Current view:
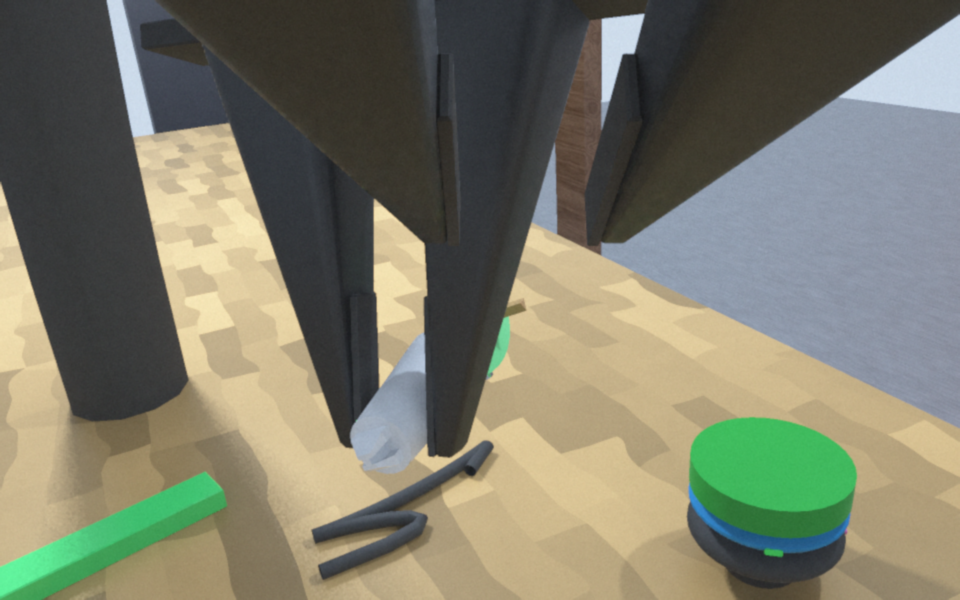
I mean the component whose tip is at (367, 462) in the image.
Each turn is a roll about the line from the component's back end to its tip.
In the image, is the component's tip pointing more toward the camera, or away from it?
Toward

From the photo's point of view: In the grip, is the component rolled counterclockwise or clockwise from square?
Counterclockwise

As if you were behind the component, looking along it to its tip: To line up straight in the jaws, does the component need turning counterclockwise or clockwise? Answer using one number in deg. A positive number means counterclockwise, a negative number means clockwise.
+19

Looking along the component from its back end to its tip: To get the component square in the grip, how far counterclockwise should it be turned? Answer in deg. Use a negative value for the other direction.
+19

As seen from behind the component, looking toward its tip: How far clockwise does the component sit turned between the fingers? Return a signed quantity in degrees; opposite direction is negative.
+19
